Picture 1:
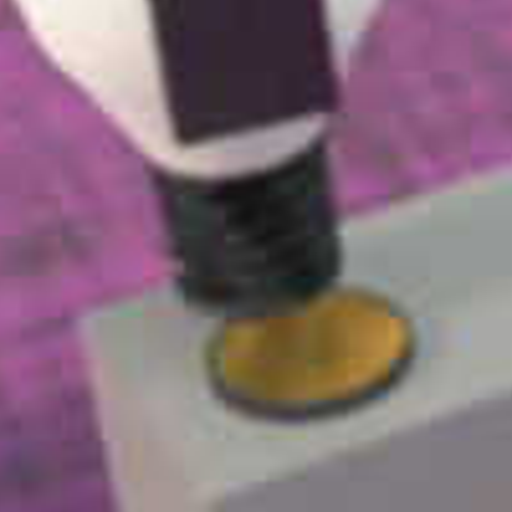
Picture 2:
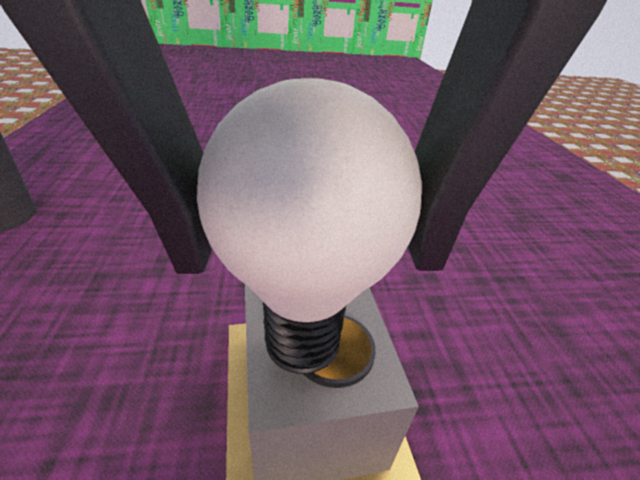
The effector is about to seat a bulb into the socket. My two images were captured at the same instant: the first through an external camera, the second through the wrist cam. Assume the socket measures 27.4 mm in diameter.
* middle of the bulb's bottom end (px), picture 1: (259, 276)
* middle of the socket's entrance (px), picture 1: (308, 346)
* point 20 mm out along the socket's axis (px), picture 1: (288, 232)
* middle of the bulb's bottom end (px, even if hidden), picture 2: (302, 342)
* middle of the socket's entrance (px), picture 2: (334, 344)
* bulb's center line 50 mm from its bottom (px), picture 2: (308, 221)
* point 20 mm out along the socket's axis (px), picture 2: (339, 307)
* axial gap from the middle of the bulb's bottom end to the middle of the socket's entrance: 6.2 mm
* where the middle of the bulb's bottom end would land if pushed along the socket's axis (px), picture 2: (301, 353)
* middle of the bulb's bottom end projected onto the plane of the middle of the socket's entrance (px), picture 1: (266, 310)
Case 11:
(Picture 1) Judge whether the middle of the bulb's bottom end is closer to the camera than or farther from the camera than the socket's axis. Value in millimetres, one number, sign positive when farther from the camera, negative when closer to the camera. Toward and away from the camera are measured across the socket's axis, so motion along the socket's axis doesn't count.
11.2
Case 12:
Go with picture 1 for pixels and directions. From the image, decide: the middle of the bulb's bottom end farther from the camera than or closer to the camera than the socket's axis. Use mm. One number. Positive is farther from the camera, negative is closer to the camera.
11.2
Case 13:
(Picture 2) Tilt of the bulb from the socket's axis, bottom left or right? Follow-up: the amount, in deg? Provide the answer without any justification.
0 degrees
